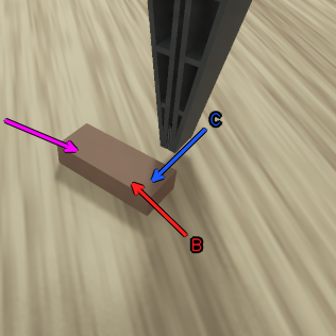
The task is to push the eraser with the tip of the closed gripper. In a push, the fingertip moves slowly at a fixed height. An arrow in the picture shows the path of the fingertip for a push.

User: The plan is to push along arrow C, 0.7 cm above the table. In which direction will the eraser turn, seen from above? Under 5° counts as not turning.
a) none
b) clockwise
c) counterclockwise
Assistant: b
